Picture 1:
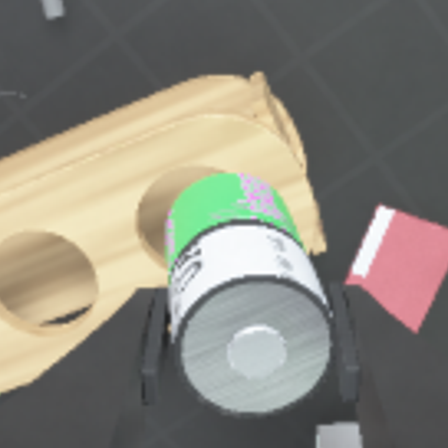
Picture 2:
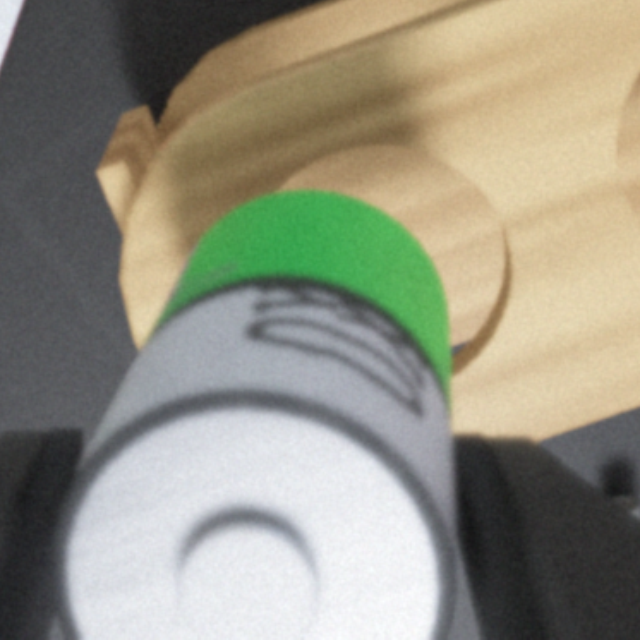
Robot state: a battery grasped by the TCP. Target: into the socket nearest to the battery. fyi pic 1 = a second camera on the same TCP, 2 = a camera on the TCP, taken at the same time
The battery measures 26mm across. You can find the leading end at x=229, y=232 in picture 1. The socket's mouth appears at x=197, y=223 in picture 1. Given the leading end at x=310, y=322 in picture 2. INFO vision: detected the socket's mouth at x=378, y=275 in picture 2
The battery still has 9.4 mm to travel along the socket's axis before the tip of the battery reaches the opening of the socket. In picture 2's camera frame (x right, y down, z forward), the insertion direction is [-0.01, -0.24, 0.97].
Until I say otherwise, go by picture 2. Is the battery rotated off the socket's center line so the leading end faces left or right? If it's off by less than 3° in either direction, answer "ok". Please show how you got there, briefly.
Leading end at x=310, y=322
50 mm back along its center line: x=249, y=583
If it were straight, that would be at x=326, y=585
The difference has a component of 76.3 px left
At about 15.78 px/mm, that's 76.3 / 15.78 = 4.8 mm
Its back end leans asin(4.8 / 50) = 6° that way, so its leading end points right
Answer: Right
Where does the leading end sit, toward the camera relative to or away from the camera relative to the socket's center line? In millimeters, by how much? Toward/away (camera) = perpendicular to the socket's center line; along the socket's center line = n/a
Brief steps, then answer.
Picture 2: leading end at x=310, y=322, socket at x=378, y=275
Picture 1: leading end at x=229, y=232, socket at x=197, y=223
Let g be the gap along the axis, d the offset away from picture 2's camera, and s the offset to the right in picture 2
s ≈ -7.1 mm
In picture 2 it looks 3.0 mm out along the axis: 0.31 g + 0.95 d + 0.07 s = 3.0
In picture 1 it looks 1.0 mm out along the axis: 0.37 g - 0.89 d + 0.27 s = 1.0
Solving: g = 9.4 mm, d = 0.6 mm
Answer: Away, 0.6 mm
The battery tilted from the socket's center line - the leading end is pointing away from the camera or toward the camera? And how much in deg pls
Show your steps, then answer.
Leading end at x=310, y=322
50 mm back along its center line: x=249, y=583
If it were straight, that would be at x=326, y=585
The difference has a component of 9.7 px toward the camera
At about 14.36 px/mm, that's 9.7 / 14.36 = 0.7 mm
Its back end leans asin(0.7 / 50) = 1° that way, so its leading end points away from the camera
Answer: Away, 1°
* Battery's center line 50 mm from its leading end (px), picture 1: x=256, y=350
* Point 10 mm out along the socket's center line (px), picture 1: x=195, y=241
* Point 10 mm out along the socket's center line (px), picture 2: x=385, y=308
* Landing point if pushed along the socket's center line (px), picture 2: x=308, y=291
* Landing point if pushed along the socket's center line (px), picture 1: x=229, y=215
